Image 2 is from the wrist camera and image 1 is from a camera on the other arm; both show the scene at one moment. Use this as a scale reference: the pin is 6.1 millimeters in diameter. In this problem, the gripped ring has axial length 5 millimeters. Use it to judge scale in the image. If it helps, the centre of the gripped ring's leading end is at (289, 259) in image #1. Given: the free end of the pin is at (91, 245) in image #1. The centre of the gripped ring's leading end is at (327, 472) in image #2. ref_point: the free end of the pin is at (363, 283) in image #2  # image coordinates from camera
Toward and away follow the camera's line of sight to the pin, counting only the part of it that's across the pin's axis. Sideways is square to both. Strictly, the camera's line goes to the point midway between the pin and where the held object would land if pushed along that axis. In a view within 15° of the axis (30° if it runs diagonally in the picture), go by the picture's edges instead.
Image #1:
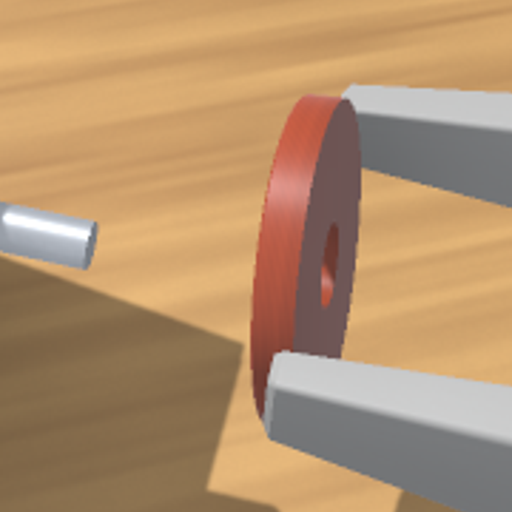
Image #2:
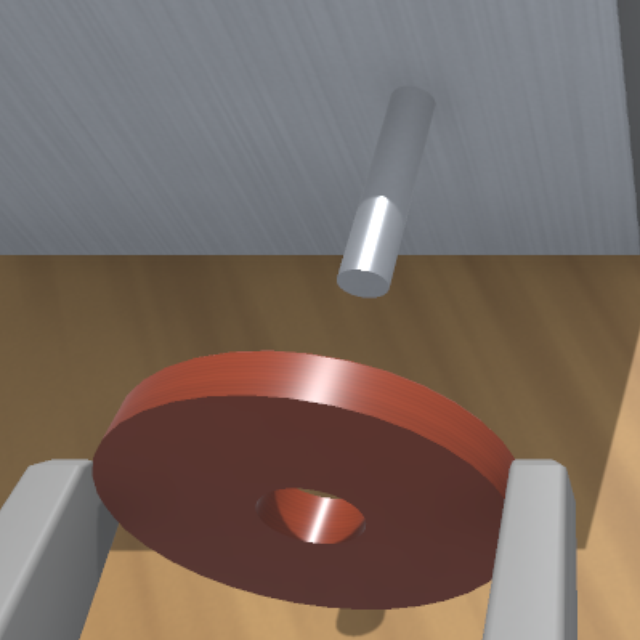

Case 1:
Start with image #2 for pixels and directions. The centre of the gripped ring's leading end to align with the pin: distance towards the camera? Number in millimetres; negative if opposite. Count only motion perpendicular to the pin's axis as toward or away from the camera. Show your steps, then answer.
Image #2: leading end at (327, 472), pin at (363, 283)
Image #1: leading end at (289, 259), pin at (91, 245)
Let g be the gap along the axis, d the offset away from image #2's camera, and s the offset to the right in image #2
s ≈ 1.5 mm
In image #2 it looks 19.2 mm out along the axis: 0.85 g + 0.52 d = 19.2
In image #1 it looks -3.3 mm across the axis (down is positive): 0.9 d - 0.43 s = -3.3
Solving: g = 24.4 mm, d = -2.9 mm
Answer: -2.9
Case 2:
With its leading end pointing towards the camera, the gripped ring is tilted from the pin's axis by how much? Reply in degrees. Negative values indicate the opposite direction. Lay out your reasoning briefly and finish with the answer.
If it were straight, the gripped ring would be seen about 68° from end-on
It's seen about 62° from end-on
Its tail end leans 68 - 62 = 6° closer to the camera, so its leading end points farther from the camera
Answer: -6
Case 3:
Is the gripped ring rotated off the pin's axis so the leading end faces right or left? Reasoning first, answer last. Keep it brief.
Leading end at (327, 472)
10 mm back along its center line: (293, 567)
If it were straight, that would be at (300, 573)
The difference has a component of 8.6 px left
At about 11.1 px/mm, that's 8.6 / 11.1 = 0.8 mm
Its tail end leans asin(0.8 / 10) = 5° that way, so its leading end points right
Answer: Right
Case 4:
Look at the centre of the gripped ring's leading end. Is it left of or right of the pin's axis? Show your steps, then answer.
Leading end at (327, 472), pin at (363, 283)
Gap along the axis ≈ 24.3 mm
Pushed straight on, it lands at (379, 273)
Its miss has a component of 13.4 px right
Scale that way ≈ 8.81 px/mm
Offset = 13.4 / 8.81 = 1.5 mm
Answer: Right
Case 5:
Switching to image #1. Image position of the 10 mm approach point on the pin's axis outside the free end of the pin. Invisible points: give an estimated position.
(169, 262)
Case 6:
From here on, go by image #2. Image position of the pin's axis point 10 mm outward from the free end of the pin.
(342, 358)
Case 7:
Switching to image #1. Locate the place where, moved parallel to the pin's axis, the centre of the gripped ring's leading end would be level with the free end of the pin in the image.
(96, 219)
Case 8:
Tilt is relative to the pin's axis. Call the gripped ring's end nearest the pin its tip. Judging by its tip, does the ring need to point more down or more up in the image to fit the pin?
up
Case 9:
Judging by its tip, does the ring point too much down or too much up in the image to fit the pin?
down
